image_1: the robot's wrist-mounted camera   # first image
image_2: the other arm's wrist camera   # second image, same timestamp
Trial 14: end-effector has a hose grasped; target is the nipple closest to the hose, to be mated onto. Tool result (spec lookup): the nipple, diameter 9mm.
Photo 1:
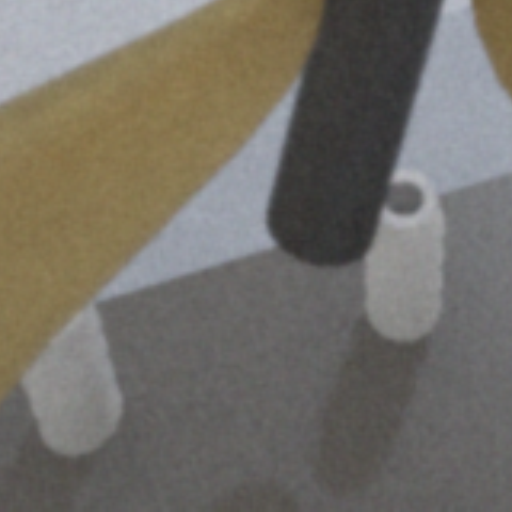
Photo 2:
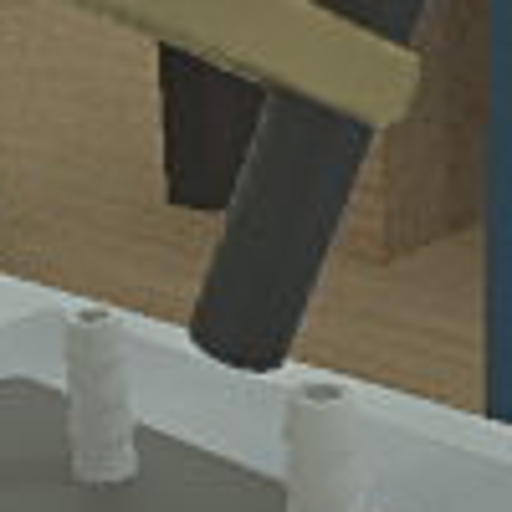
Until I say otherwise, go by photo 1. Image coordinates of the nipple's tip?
(404, 198)
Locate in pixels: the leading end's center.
(319, 226)
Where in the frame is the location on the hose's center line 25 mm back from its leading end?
(375, 22)
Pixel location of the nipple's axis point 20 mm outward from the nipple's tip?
(404, 79)
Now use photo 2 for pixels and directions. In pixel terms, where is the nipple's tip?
(321, 393)
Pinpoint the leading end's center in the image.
(235, 345)
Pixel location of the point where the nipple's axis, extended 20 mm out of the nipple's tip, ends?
(316, 218)
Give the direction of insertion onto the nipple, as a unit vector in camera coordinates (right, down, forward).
[0.07, 0.96, 0.28]
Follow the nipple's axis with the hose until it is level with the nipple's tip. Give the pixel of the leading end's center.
(236, 376)
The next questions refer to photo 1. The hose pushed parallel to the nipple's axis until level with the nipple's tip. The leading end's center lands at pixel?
(321, 247)
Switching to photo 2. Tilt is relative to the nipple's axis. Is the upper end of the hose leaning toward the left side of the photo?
No
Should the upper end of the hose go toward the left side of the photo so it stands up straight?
Yes
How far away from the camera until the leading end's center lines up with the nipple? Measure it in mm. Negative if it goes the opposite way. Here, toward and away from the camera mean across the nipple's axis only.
-5.0
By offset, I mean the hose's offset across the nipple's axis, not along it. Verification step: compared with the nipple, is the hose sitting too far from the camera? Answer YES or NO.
YES
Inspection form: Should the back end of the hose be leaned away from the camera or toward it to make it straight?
The back end should be leaned 4.8° away from the camera.
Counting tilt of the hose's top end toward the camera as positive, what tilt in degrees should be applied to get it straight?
-4.8°
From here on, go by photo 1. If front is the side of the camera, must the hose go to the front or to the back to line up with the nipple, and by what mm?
To the back, 5.4 mm.
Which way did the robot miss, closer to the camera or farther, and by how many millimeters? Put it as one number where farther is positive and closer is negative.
-5.4 mm
